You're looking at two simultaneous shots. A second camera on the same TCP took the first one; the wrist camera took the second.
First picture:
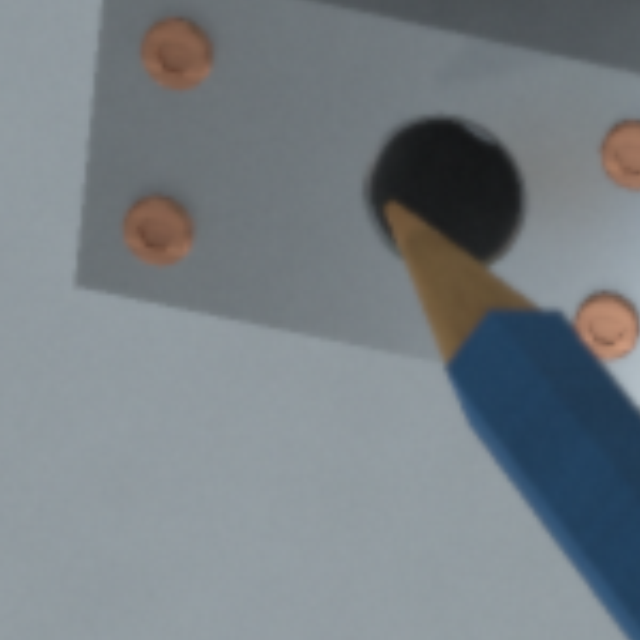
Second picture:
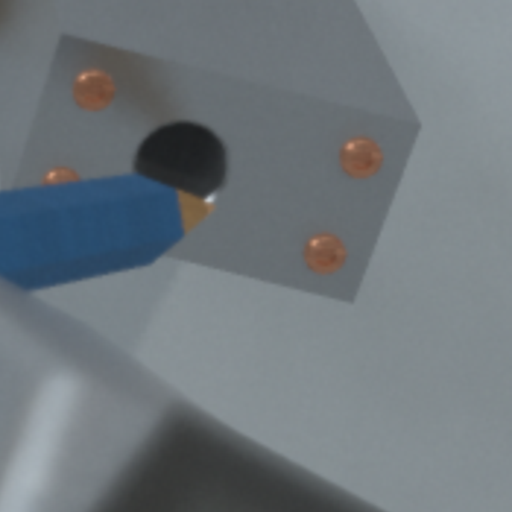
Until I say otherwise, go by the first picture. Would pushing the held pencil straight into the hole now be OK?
No. Swing the held pencil's tail end 26° to the left and 16° toward the top of the picture, pivoting on its leading end. Shift the held pencil 2 mm to the right and 1 mm toward the bottom of the picture. Then guide it straight in.

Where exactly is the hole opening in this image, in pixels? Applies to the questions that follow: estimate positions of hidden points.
(445, 196)

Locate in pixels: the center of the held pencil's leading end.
(392, 208)

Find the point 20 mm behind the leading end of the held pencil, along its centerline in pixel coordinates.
(502, 352)

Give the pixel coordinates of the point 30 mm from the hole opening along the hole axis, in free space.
(388, 302)

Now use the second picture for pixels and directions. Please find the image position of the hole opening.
(181, 166)

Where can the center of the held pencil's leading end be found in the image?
(210, 207)

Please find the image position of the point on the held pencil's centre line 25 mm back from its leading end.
(132, 220)

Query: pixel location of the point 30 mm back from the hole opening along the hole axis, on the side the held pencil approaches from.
(211, 272)

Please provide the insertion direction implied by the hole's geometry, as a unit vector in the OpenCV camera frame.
[0.07, -0.38, 0.92]

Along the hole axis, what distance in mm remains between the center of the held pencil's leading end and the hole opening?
9 mm

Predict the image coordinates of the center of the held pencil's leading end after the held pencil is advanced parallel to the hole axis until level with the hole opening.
(201, 176)

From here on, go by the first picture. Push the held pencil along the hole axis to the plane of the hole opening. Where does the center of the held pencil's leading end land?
(409, 179)

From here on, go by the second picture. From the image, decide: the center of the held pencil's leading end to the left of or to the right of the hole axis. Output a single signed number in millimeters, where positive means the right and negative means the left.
2

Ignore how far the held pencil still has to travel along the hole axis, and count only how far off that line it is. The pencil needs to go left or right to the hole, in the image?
Left
